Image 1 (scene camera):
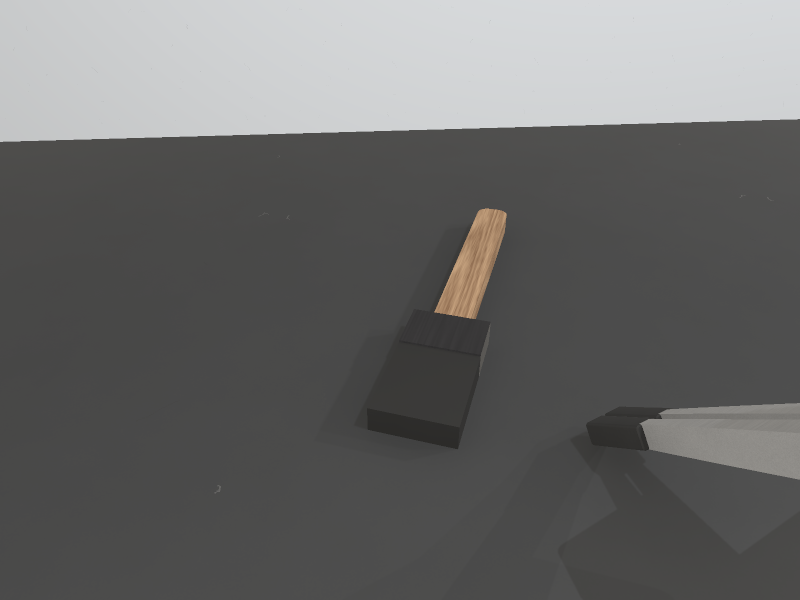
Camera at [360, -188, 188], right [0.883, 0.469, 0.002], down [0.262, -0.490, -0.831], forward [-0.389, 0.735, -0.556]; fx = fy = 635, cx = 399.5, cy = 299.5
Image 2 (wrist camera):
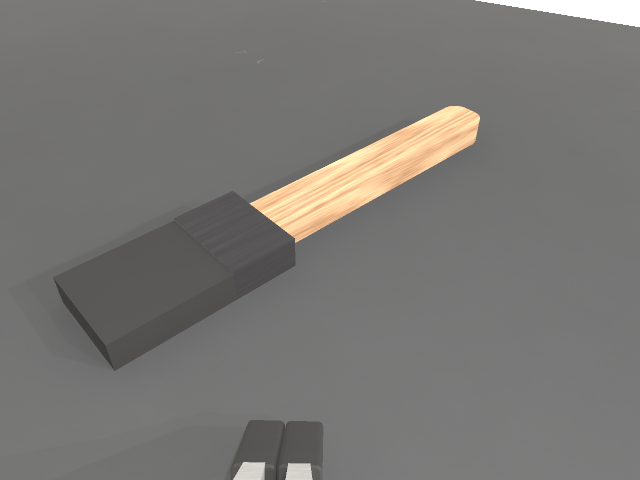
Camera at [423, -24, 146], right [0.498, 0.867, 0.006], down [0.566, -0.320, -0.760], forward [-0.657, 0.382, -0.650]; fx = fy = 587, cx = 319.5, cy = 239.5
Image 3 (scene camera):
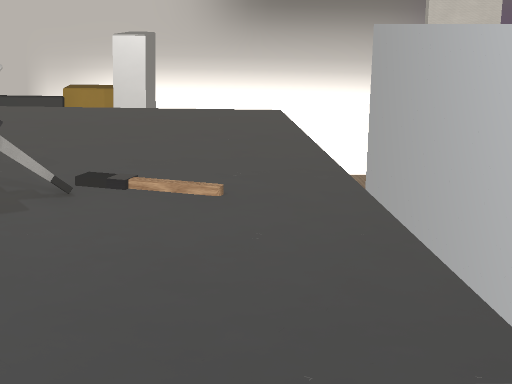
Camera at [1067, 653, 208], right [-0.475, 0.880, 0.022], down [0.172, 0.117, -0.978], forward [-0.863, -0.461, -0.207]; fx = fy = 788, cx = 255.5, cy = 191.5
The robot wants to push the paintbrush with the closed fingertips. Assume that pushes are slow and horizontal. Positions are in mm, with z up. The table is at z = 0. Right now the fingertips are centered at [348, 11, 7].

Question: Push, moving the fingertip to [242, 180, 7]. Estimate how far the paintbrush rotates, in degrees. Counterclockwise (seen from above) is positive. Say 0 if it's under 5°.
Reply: 0

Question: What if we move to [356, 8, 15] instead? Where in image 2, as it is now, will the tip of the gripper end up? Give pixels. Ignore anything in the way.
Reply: [289, 451]

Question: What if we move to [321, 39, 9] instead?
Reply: [328, 324]

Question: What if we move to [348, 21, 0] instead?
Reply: [321, 433]

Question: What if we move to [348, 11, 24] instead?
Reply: [283, 399]
